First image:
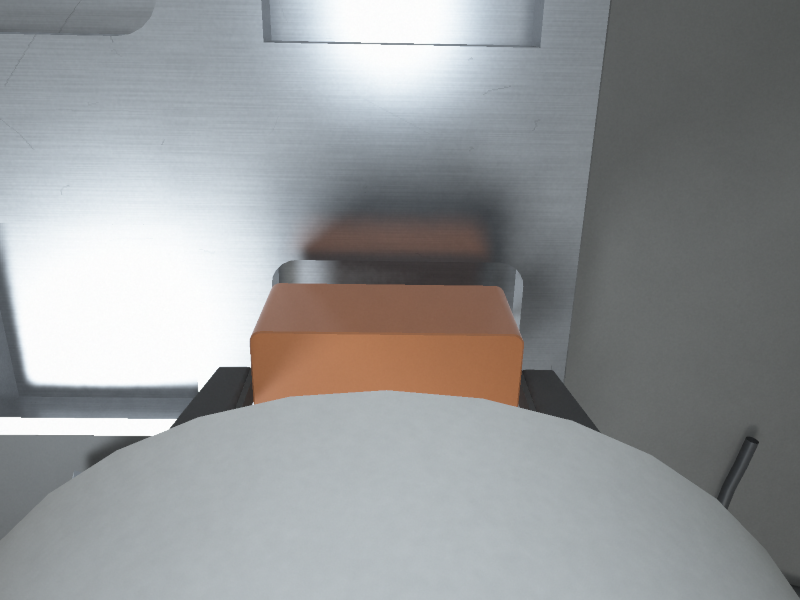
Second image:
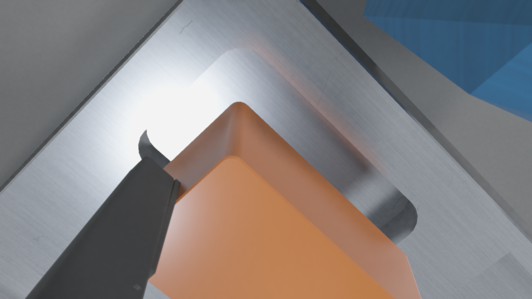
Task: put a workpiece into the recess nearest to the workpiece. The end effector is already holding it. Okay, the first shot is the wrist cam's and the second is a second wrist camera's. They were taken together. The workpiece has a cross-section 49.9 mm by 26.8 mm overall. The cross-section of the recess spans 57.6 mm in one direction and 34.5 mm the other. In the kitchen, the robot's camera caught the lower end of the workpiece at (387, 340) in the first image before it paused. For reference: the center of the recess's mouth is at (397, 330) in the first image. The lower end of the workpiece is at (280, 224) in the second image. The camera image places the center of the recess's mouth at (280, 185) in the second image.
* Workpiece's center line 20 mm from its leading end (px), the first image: (386, 386)
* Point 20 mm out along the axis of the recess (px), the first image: (397, 371)
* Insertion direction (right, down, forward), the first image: [-0.01, -0.38, 0.92]
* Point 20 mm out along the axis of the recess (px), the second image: (282, 234)
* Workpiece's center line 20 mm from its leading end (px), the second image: (282, 283)
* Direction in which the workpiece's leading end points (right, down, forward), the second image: [0.01, -0.41, 0.91]
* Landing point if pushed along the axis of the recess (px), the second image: (280, 198)
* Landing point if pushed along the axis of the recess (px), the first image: (387, 321)
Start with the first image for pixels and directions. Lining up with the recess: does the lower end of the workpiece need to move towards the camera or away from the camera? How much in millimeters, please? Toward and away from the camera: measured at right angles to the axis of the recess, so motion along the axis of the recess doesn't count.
Away, 2.5 mm
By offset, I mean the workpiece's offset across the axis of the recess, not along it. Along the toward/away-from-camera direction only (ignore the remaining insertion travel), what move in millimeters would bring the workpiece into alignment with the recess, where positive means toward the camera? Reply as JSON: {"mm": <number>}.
{"mm": -2.5}
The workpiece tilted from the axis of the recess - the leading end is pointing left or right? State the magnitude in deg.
0.0°
